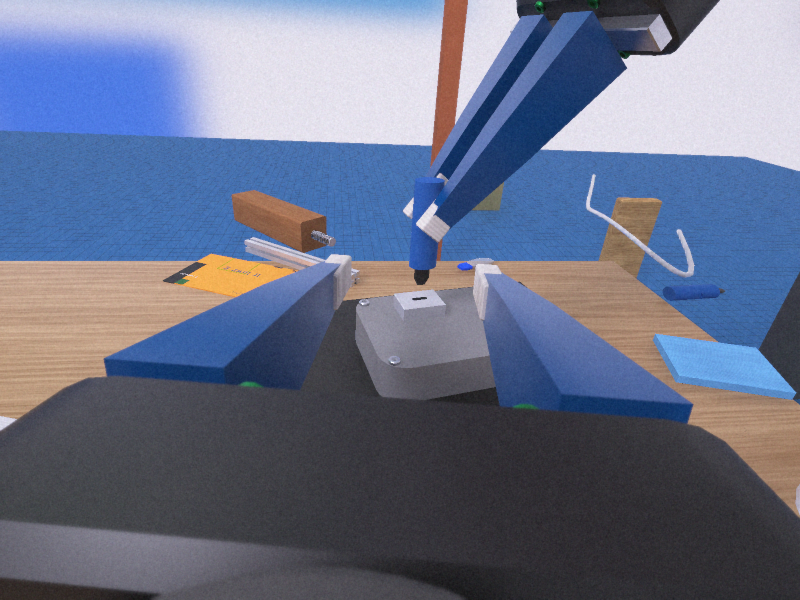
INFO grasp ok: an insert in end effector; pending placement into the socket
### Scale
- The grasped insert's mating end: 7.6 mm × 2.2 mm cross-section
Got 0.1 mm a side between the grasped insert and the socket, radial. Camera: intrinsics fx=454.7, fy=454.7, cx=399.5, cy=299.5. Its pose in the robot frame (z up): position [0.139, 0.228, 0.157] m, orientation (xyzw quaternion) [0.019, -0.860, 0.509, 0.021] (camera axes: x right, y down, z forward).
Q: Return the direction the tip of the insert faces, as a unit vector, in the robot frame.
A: [0.00, 0.00, -1.00]
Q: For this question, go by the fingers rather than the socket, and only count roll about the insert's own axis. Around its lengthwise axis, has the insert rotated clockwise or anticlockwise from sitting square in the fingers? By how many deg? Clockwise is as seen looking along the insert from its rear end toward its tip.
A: Hard to tell from this view: somewhere between 13° clockwise and 17° anticlockwise. I'd look again from closer, or from another side.
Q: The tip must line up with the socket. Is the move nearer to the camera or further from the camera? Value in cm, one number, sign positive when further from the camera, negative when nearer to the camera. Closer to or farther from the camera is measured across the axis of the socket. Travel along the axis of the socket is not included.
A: 0.00
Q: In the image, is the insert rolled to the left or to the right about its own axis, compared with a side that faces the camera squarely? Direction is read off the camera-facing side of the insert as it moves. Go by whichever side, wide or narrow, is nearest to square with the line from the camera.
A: Right
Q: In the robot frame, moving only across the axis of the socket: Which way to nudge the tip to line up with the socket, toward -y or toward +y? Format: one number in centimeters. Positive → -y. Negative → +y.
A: 0.00
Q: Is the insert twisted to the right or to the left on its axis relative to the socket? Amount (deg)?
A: Hard to tell from this view: somewhere between 13° left and 17° right. A closer look or another angle would help.
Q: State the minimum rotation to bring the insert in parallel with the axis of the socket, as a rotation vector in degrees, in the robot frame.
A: [0, 0, 0]
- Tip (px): (420, 284)
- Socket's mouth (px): (419, 298)
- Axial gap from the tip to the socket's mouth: 0.79 cm
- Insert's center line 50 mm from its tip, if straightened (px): (429, 181)
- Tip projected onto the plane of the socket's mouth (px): (419, 298)
